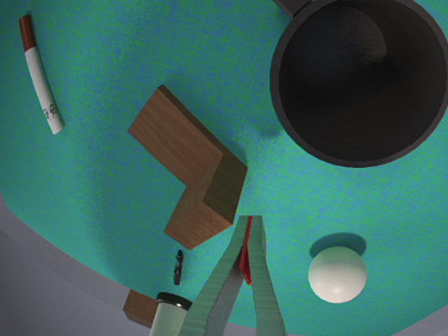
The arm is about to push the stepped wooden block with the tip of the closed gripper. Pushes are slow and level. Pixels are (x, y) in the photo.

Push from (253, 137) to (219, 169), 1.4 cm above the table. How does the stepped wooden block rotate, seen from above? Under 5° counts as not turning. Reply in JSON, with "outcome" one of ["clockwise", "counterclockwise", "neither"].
{"outcome": "clockwise"}
